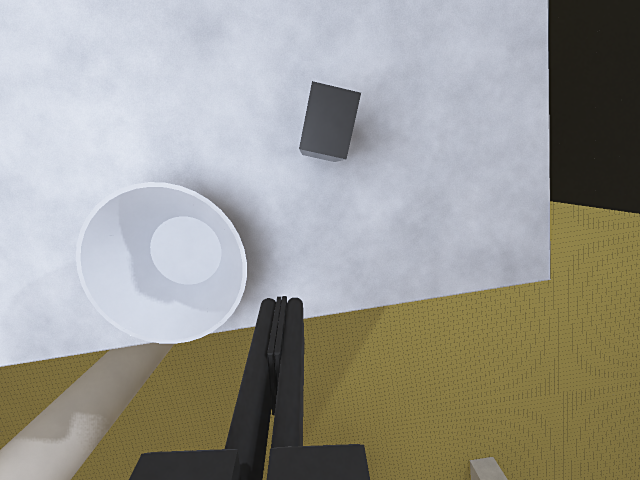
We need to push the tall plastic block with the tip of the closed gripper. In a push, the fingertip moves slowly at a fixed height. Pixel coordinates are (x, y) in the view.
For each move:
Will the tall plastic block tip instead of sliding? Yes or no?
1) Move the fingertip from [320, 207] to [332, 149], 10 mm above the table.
No
